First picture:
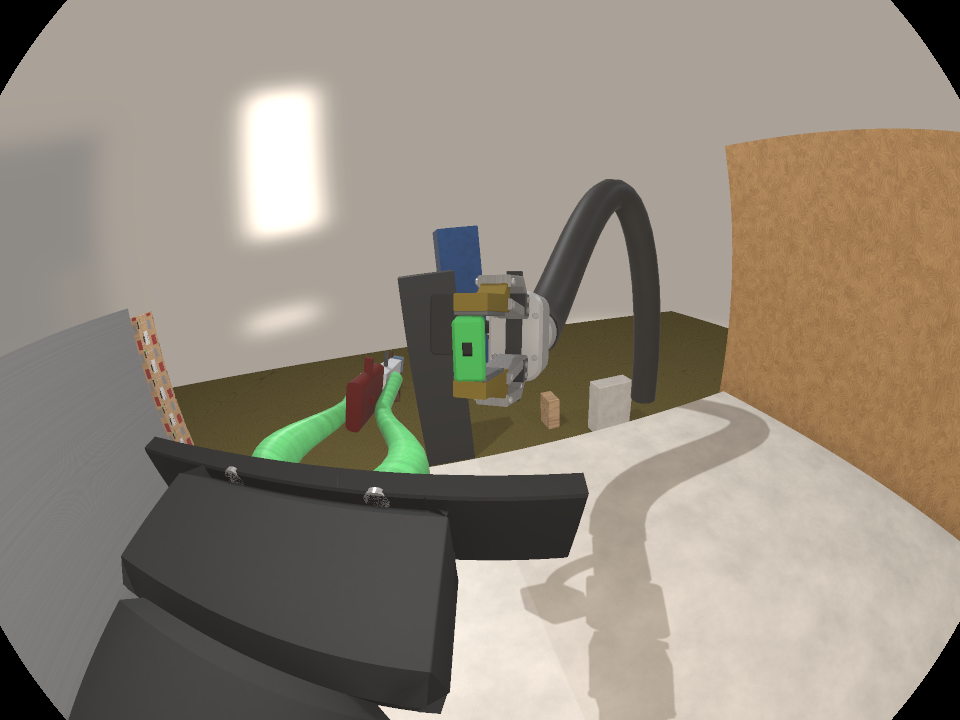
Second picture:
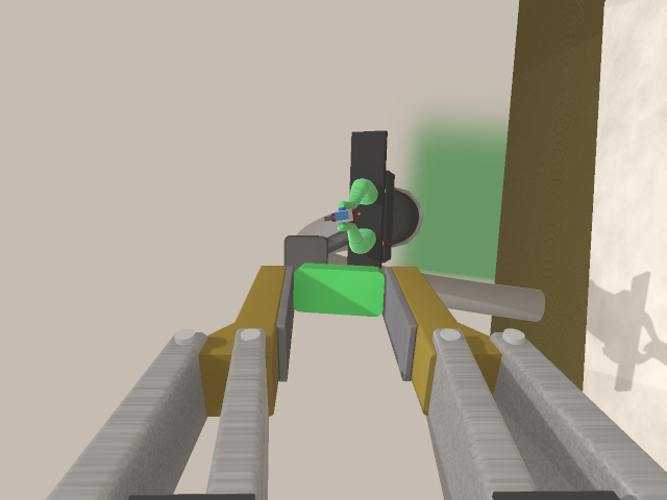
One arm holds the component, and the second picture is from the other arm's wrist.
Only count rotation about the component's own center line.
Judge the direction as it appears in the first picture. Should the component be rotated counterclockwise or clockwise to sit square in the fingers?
Counterclockwise
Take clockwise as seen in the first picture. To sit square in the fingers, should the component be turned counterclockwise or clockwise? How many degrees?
Counterclockwise, 10°
